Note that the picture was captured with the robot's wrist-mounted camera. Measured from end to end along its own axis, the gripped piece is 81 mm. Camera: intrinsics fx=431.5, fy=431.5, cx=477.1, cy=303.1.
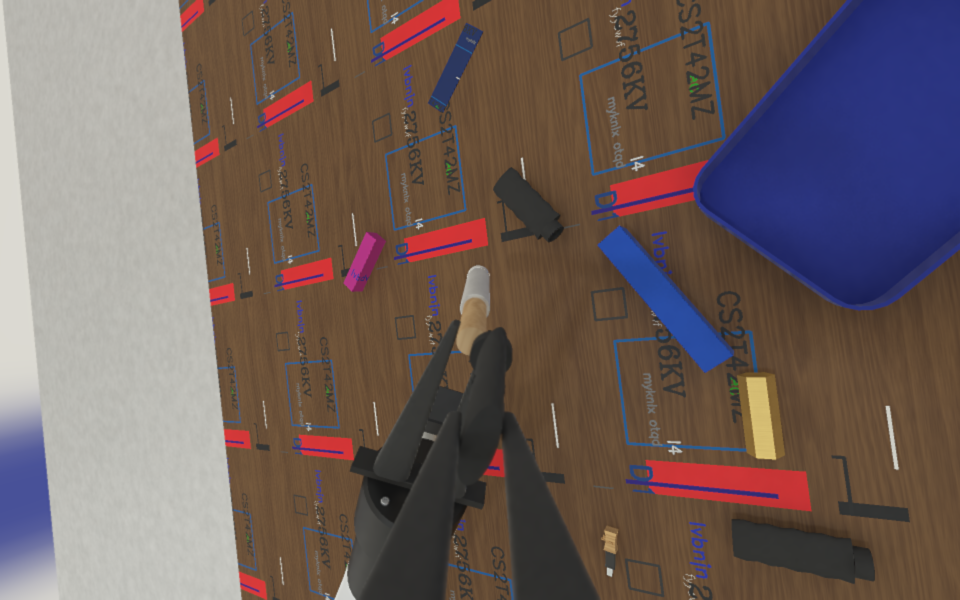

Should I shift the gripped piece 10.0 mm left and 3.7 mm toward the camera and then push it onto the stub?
Not yet. Tilt the gripped piece's tail end 3° right, pivoting on its leading end. Then make that move, and guide it straight on.
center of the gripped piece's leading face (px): (491,350)
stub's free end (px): (471,341)
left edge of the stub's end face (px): (456,340)
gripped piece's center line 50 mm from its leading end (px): (485,398)
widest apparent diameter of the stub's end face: 30 px
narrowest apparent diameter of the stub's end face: 28 px
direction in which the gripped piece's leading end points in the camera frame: [0.08, -0.25, 0.96]
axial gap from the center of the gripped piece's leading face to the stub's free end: 0.7 mm
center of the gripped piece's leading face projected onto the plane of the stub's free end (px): (491,349)
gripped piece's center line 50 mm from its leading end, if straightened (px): (493,398)
